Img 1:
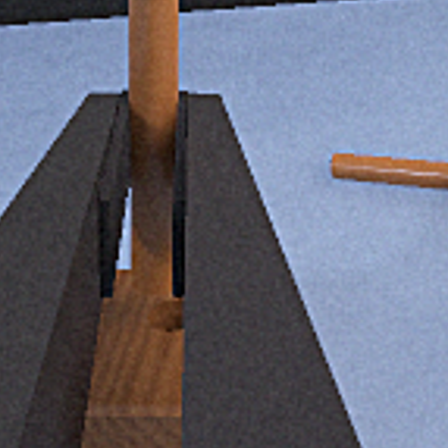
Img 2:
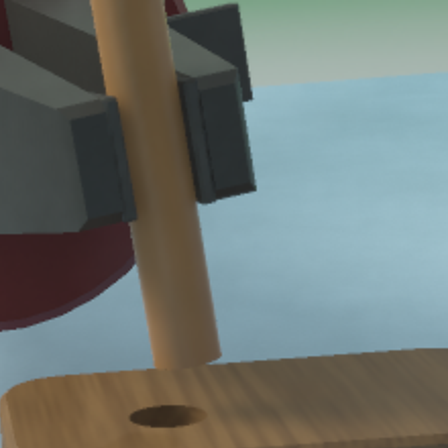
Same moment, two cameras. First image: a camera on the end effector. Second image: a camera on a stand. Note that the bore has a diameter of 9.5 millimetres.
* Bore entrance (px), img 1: [174, 314]
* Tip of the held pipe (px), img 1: [154, 280]
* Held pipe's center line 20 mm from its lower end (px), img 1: [153, 172]
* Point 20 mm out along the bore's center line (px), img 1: [161, 204]
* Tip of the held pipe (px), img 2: [187, 360]
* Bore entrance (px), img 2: [168, 416]
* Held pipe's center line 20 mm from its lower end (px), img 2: [160, 198]
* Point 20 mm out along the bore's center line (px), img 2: [162, 255]
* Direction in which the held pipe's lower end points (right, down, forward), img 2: [0.20, 0.94, 0.26]
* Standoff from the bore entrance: 6.7 mm
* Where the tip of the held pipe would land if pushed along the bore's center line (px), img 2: [189, 412]
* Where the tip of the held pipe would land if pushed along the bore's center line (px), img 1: [158, 317]

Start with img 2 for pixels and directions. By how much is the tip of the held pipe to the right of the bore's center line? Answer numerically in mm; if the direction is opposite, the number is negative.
2.6

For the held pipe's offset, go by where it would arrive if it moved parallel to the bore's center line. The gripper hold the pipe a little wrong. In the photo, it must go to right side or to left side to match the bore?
Left side

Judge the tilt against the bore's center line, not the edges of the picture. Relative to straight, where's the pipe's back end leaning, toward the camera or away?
It's leaning away from the camera.

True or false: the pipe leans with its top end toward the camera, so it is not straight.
False

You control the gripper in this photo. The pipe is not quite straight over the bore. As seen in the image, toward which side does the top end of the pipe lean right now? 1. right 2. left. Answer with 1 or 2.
2

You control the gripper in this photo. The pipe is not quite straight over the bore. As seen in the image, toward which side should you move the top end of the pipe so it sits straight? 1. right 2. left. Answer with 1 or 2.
1

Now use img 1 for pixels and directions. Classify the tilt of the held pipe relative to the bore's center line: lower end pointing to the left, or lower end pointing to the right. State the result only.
Left

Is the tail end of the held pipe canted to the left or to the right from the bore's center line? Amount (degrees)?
6° right
